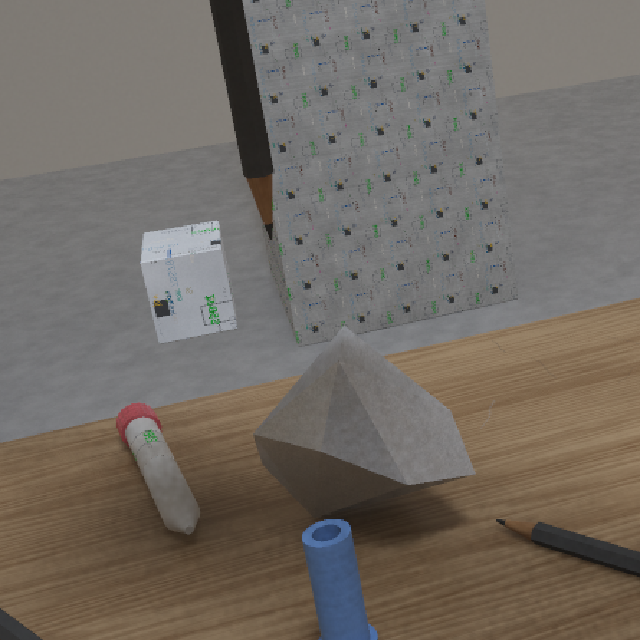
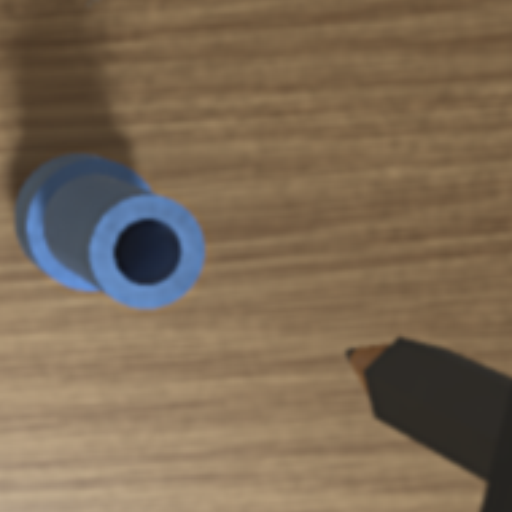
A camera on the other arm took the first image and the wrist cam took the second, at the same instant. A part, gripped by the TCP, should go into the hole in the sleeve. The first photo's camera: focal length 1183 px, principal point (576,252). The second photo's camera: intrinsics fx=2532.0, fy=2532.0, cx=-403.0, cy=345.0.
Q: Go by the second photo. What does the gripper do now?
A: It's lined up and straight, so push it straight in.
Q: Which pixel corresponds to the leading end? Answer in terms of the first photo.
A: (271,238)
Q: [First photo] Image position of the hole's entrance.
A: (326,532)
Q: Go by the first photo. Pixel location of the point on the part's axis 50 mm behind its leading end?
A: (233,38)
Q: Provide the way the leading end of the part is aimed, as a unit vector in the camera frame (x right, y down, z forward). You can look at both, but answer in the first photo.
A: [0.09, 0.93, 0.35]
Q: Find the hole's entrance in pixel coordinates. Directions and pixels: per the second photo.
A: (147,252)
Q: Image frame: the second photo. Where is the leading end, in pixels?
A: (350,352)
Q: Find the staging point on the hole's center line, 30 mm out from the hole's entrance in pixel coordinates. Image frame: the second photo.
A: (202,280)
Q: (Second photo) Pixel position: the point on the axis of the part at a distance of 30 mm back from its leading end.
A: (464,410)
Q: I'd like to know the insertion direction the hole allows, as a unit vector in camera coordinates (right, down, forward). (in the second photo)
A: [0.02, -0.13, 0.99]
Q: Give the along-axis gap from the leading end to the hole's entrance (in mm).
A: 86.0 mm
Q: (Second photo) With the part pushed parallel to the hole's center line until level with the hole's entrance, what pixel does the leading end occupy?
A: (148,251)
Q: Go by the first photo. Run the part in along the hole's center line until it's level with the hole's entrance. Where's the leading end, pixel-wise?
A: (326,532)
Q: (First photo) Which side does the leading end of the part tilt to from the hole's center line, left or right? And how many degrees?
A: 0 degrees
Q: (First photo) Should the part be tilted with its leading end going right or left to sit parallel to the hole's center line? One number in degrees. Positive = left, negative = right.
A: 0
